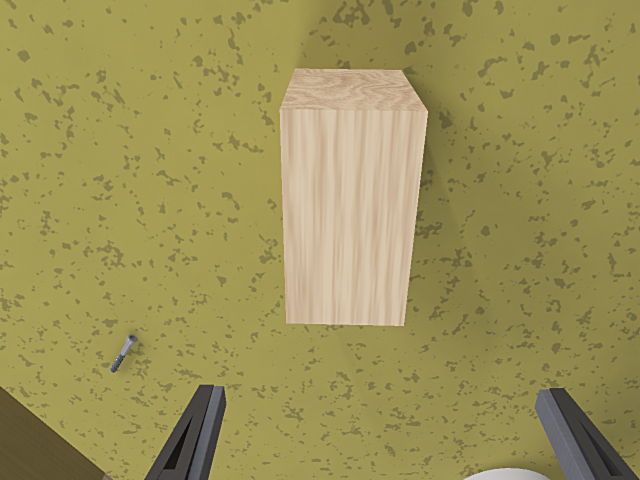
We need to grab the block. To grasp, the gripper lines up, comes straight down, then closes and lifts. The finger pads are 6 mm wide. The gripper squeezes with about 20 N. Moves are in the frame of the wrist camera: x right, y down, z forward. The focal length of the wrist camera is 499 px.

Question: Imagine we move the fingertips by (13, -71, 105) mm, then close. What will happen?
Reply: A finger hits the block on the way in.

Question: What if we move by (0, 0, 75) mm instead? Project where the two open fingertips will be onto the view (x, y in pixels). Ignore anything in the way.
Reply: (264, 330) and (445, 331)

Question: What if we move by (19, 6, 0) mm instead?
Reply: (314, 421) and (625, 425)
